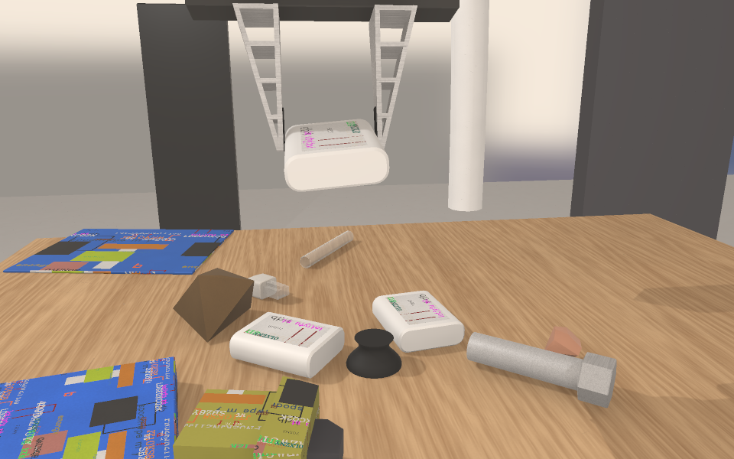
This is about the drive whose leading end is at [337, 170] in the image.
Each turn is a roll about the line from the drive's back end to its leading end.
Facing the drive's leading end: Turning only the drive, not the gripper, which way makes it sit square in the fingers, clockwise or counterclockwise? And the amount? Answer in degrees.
5° clockwise
